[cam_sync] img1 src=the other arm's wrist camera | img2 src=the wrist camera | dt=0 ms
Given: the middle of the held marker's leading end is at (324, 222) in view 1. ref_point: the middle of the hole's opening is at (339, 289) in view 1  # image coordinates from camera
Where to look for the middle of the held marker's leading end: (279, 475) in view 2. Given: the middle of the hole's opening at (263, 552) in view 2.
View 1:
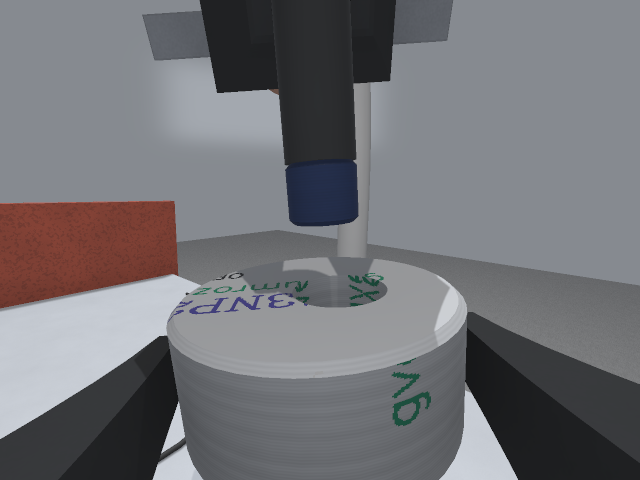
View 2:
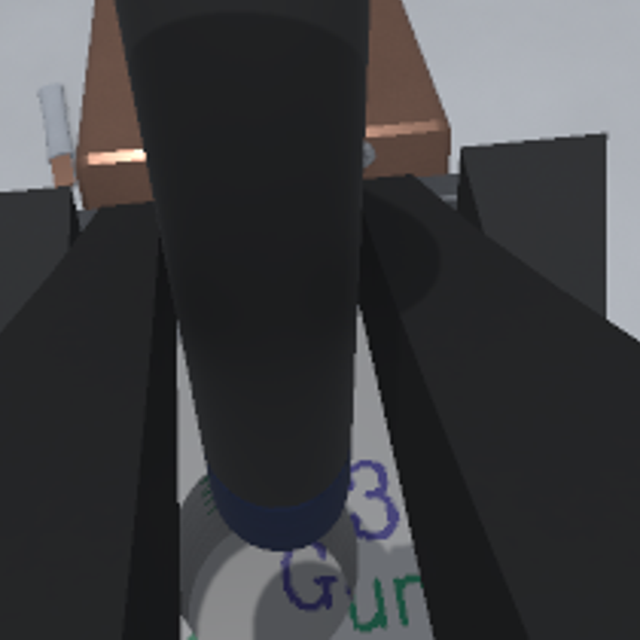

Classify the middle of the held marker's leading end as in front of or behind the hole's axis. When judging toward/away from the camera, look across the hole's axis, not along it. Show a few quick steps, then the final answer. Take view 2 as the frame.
View 2: leading end at (279, 475), hole at (263, 552)
View 1: leading end at (324, 222), hole at (339, 289)
Let g be the gap along the axis, d the offset away from view 2's camera, and s the offset to the right in view 2
s ≈ 2.7 mm
In view 2 it looks 6.6 mm out along the axis: 0.29 g + 0.96 d - 0.03 s = 6.6
In view 1 it looks 14.6 mm out along the axis: 0.94 g - 0.33 d - 0.04 s = 14.6
Solving: g = 16.4 mm, d = 2.0 mm
=> Behind
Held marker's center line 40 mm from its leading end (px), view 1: (311, 17)
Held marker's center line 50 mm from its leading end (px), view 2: (259, 205)
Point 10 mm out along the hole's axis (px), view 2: (259, 520)
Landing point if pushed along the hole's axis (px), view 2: (284, 530)
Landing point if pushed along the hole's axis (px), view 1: (328, 292)
